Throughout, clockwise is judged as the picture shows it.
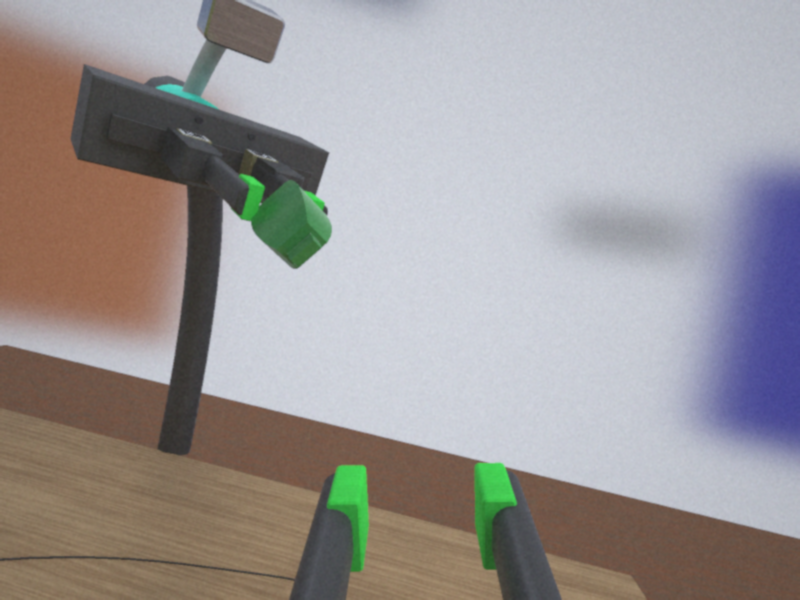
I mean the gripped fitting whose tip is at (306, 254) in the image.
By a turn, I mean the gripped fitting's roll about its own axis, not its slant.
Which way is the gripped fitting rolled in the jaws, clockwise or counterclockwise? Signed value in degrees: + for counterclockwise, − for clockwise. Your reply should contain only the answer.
-29
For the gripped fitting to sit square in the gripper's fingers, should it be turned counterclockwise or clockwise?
counterclockwise
